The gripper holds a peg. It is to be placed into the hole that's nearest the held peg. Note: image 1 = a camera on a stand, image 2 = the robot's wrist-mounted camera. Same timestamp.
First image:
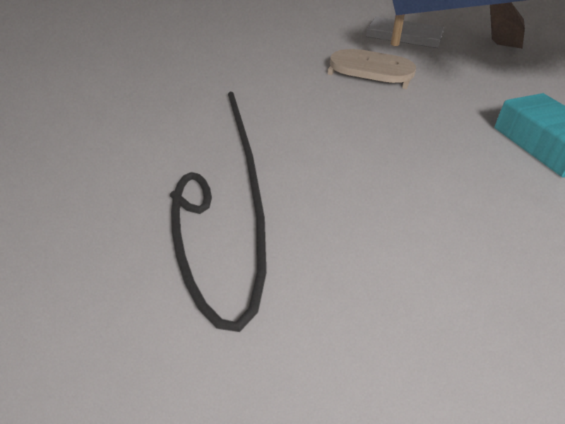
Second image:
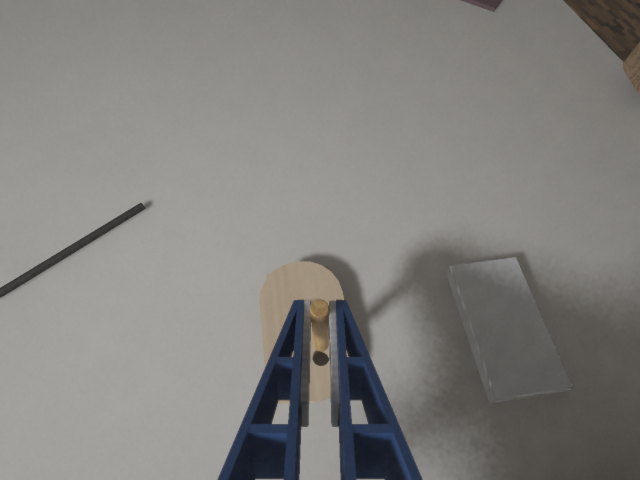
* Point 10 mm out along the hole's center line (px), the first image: (396, 47)
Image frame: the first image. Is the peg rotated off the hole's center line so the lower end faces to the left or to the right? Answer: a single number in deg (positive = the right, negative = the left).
1
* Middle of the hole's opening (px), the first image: (393, 62)
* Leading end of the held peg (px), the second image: (321, 343)
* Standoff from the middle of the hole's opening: 11.9 mm
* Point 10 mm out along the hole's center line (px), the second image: (321, 350)
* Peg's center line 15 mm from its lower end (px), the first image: (398, 21)
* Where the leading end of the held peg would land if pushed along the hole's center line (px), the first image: (391, 62)
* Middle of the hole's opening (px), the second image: (320, 357)
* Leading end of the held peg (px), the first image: (394, 44)
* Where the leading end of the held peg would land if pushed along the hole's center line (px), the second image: (320, 352)
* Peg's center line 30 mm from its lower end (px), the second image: (319, 313)
